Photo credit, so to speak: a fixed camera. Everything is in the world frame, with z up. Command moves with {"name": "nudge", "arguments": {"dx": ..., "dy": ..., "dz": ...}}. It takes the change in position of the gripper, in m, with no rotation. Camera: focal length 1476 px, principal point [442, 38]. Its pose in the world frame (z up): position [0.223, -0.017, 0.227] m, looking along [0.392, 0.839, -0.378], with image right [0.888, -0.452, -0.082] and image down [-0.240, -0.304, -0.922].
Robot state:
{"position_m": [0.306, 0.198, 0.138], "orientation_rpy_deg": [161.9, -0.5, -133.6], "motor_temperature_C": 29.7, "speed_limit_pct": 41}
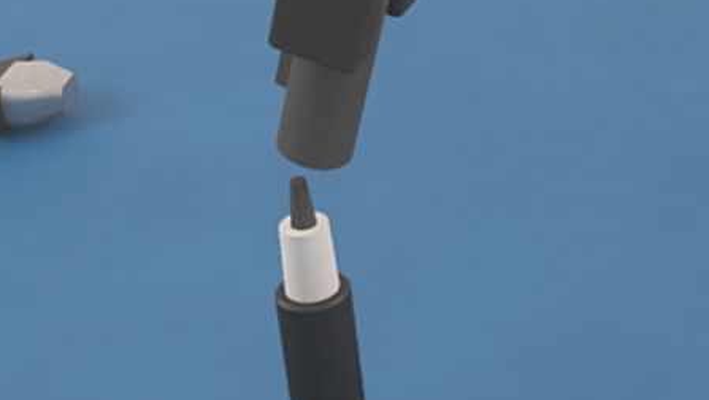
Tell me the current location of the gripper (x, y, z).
[0.306, 0.198, 0.138]
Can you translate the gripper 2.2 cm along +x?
{"name": "nudge", "arguments": {"dx": 0.022, "dy": 0.000, "dz": 0.000}}
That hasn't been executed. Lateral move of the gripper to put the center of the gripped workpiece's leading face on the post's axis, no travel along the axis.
{"name": "nudge", "arguments": {"dx": -0.003, "dy": 0.003, "dz": 0.000}}
